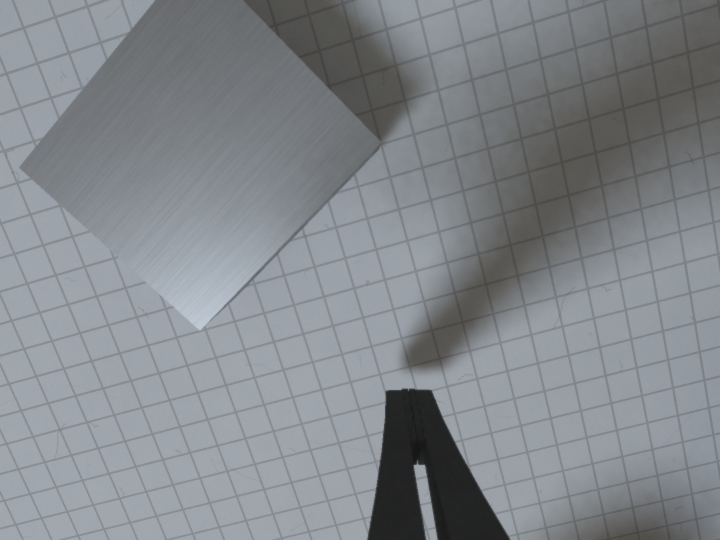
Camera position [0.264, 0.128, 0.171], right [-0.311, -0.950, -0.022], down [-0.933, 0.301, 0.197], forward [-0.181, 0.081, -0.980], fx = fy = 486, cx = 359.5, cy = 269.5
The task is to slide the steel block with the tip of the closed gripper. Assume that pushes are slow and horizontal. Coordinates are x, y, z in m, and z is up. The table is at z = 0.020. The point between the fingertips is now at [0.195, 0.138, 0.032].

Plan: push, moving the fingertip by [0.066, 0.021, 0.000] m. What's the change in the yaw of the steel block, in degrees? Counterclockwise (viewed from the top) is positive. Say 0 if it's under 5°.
0

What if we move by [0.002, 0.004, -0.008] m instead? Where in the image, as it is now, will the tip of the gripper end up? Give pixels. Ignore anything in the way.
[393, 383]

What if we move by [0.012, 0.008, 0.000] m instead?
[371, 369]
